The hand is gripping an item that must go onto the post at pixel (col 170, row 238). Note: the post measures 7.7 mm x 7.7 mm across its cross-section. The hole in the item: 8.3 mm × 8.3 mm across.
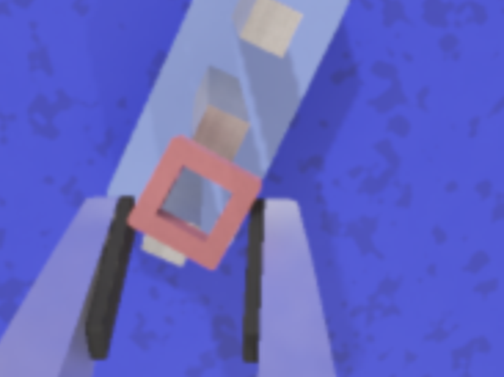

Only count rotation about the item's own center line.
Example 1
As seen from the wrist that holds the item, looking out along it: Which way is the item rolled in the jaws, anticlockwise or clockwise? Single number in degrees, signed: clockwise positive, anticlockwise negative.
28.6
